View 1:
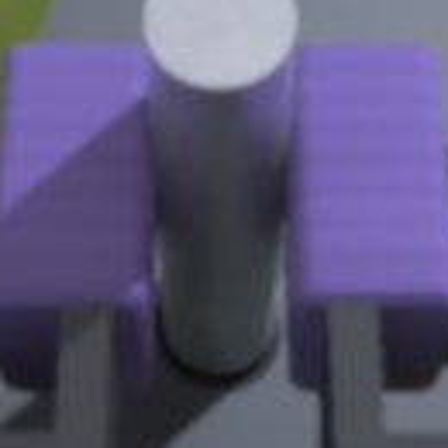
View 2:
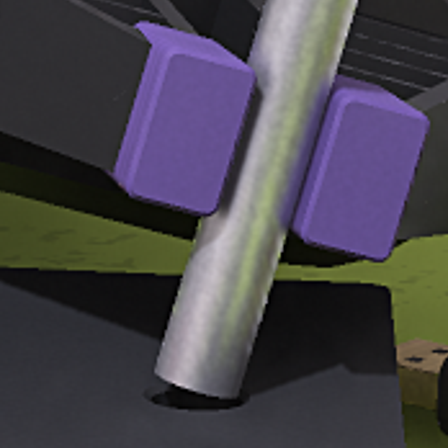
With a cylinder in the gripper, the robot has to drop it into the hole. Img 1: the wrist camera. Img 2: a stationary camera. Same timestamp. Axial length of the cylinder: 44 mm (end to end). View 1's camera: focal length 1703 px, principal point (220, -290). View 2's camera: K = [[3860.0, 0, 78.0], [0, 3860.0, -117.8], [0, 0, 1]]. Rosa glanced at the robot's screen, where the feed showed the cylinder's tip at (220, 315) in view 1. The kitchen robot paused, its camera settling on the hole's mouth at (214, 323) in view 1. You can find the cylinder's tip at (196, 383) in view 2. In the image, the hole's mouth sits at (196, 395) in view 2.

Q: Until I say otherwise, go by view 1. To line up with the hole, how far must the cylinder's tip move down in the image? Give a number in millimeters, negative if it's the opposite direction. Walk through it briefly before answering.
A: Tip at (220, 315), hole at (214, 323)
Gap along the axis ≈ 1.3 mm
Pushed straight in, it lands at (215, 322)
Its miss has a component of 1.1 px up in the image
Scale that way ≈ 12.82 px/mm
Offset = 1.1 / 12.82 = 0.1 mm
Answer: 0.1

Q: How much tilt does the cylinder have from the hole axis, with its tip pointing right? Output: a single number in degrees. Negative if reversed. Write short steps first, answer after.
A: Tip at (220, 315)
30 mm back along its center line: (220, 133)
If it were straight, that would be at (344, 131)
The difference has a component of 120.7 px left
At about 15.27 px/mm, that's 120.7 / 15.27 = 7.9 mm
Its top leans asin(7.9 / 30) = 15° that way, so its tip points right
Answer: 15
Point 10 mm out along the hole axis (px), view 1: (250, 269)
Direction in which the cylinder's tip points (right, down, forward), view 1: [0.00, 0.65, 0.76]
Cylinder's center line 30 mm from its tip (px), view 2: (283, 95)
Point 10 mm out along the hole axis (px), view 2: (200, 297)
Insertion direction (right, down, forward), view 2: [-0.03, 0.99, 0.14]
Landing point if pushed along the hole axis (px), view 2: (195, 396)

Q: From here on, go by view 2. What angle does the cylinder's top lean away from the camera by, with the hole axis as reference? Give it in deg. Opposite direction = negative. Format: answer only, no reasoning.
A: 5

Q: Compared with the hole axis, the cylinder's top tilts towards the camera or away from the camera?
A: Away

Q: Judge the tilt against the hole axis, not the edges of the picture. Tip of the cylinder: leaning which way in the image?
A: Left

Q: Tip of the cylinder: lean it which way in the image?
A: Right
